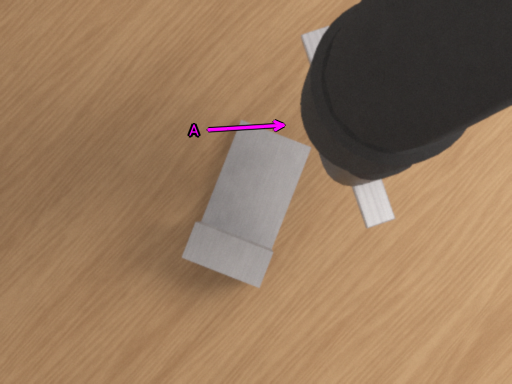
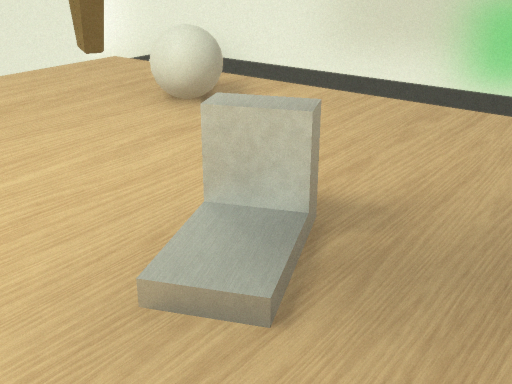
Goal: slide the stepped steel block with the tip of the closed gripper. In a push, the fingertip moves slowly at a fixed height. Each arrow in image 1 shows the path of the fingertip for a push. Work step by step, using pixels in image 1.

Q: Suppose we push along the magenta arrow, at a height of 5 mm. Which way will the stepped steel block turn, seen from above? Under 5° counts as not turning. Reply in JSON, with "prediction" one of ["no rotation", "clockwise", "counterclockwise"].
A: Center of mass: (240, 224)
Path: (208, 129) to (282, 125)
Looking along the push, its line passes 61 mm left of the center of mass.
Pushing on the left turns it clockwise.
Answer: {"prediction": "clockwise"}
